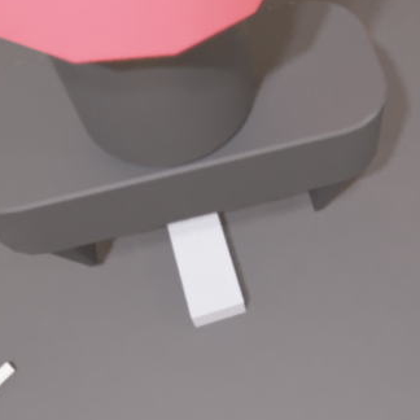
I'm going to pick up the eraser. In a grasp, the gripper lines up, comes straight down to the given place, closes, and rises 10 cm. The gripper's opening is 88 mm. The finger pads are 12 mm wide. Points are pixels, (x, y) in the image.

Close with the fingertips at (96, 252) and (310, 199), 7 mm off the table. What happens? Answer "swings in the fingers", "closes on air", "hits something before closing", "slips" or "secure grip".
secure grip
